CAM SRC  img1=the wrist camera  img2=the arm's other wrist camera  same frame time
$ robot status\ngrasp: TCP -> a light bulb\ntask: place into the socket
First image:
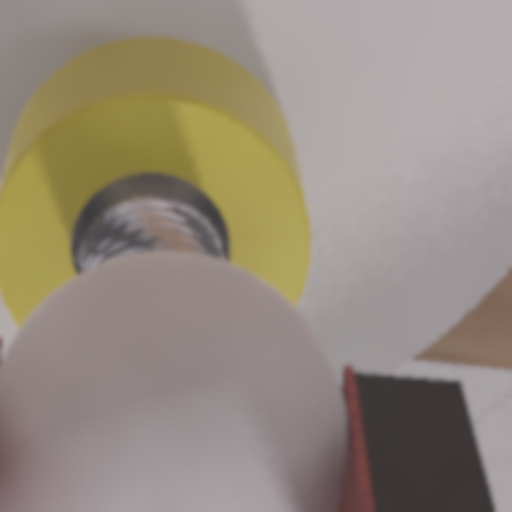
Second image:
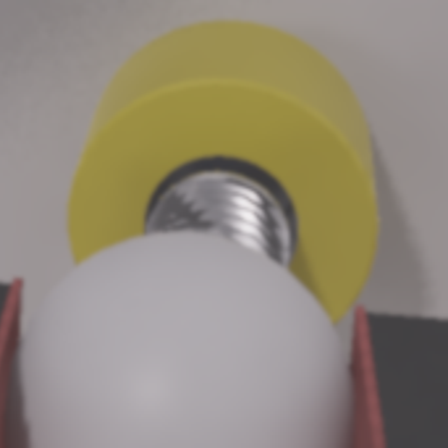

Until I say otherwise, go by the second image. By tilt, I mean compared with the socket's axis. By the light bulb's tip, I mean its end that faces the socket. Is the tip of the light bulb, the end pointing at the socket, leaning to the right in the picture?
Yes
